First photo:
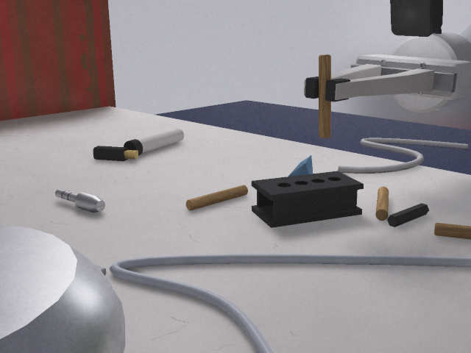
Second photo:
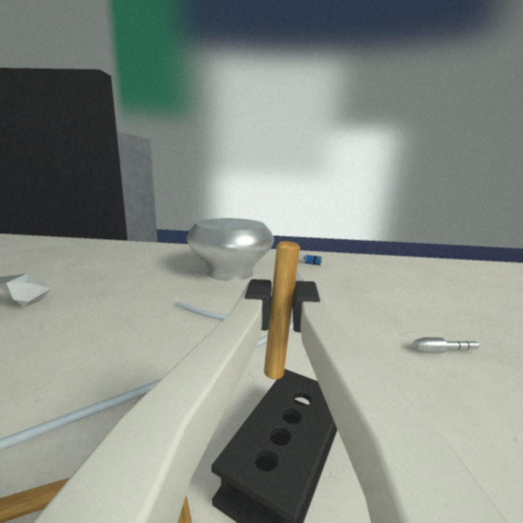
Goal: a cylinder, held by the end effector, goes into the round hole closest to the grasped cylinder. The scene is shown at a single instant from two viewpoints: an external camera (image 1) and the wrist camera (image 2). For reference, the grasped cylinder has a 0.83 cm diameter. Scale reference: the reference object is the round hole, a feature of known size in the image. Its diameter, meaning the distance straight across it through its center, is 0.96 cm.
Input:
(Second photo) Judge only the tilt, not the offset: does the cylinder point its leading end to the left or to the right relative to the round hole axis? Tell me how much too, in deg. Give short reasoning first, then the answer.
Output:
Leading end at [273, 374]
50 mm back along its center line: [286, 259]
If it were straight, that would be at [280, 258]
The difference has a component of 6.3 px to the right
At about 2.76 px/mm, that's 6.3 / 2.76 = 2.3 mm
Its upper end leans asin(2.3 / 50) = 3° that way, so its leading end points to the left
So: 3° left

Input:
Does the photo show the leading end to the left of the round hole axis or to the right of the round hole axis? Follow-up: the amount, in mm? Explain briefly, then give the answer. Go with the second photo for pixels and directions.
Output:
Leading end at [273, 374], round hole at [280, 435]
Gap along the axis ≈ 32.3 mm
Pushed straight in, it lands at [269, 434]
Its miss has a component of 10.2 px to the left
Scale that way ≈ 2.25 px/mm
Offset = 10.2 / 2.25 = 4.5 mm
So: 4.5 mm left
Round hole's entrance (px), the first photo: [318, 180]
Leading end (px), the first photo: [324, 137]
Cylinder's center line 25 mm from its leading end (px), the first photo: [324, 101]
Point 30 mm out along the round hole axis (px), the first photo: [319, 139]
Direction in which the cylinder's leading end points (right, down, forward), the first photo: [0.04, 0.97, 0.25]
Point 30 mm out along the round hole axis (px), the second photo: [284, 379]
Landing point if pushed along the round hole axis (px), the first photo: [323, 182]
